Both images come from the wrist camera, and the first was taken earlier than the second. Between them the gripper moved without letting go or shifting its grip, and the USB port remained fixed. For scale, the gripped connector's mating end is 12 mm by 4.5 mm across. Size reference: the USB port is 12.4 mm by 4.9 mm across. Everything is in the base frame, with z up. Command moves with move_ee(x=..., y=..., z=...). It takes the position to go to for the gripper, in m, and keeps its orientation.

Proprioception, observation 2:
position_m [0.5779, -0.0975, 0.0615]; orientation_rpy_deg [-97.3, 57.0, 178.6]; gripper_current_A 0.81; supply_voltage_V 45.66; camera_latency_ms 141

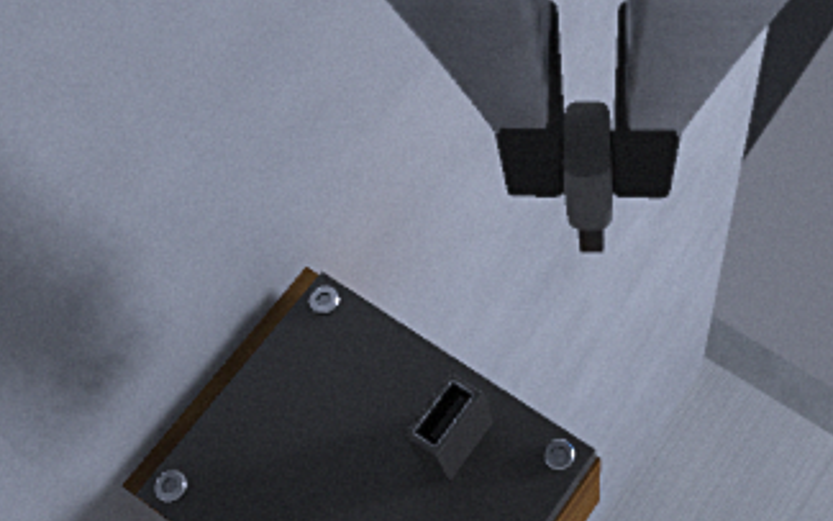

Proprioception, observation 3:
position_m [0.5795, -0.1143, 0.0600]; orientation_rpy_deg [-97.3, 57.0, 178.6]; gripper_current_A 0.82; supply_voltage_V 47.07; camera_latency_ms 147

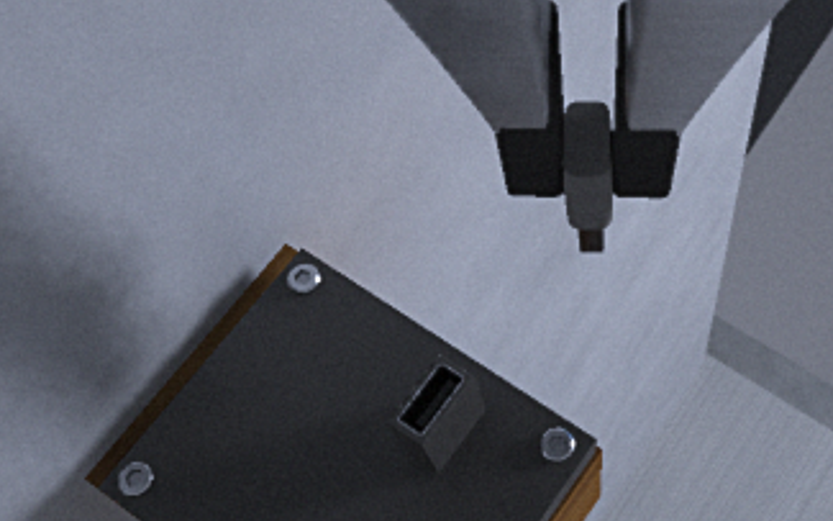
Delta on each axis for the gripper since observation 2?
[0.0016, -0.0168, -0.0015]

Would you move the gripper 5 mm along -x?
move_ee(x=0.5745, y=-0.1143, z=0.0600)

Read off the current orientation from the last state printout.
[-97.3, 57.0, 178.6]
